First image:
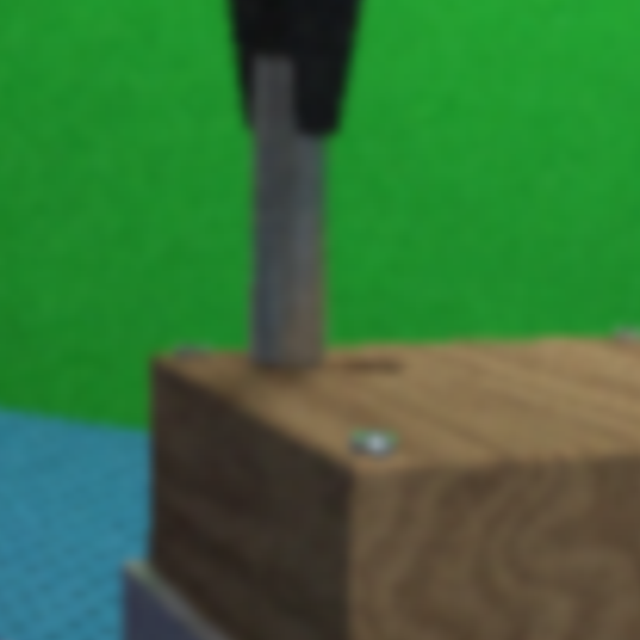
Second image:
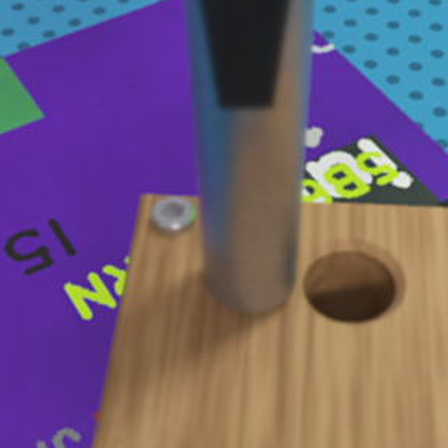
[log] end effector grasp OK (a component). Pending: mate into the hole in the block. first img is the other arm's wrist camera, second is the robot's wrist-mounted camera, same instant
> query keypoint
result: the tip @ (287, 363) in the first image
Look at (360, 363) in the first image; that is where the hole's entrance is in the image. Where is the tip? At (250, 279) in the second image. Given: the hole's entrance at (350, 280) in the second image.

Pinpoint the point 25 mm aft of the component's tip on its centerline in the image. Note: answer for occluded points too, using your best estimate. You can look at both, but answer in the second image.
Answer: (249, 131)
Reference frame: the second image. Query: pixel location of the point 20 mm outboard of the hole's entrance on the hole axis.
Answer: (366, 167)
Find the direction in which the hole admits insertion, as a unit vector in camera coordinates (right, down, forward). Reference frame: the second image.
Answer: [0.02, 0.56, 0.83]
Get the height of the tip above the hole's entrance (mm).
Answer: 0.7 mm
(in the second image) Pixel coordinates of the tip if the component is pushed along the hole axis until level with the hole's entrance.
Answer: (250, 283)
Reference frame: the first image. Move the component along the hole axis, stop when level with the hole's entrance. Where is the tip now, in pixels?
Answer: (287, 368)
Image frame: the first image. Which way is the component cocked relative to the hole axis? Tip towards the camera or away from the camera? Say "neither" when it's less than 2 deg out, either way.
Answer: neither
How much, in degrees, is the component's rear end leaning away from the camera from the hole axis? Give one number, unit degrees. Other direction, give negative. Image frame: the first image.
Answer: 0
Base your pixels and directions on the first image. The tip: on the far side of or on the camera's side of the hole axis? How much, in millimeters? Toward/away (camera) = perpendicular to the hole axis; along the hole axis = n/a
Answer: camera's side, 6.9 mm
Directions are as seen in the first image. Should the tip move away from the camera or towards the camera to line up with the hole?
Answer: away
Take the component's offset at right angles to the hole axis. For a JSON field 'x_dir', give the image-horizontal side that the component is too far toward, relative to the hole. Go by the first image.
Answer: left
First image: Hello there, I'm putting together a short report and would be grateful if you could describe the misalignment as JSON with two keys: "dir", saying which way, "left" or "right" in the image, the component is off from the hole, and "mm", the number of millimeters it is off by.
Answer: {"dir": "left", "mm": 11.2}
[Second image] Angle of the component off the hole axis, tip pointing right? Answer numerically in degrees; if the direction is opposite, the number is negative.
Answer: 0
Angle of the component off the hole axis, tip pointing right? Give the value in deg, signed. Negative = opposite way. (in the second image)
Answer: 0
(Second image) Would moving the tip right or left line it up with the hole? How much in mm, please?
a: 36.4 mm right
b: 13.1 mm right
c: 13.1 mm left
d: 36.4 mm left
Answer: b
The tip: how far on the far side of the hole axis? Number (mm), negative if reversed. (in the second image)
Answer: -1.6
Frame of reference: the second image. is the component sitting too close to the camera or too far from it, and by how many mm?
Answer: too close to the camera, 1.6 mm
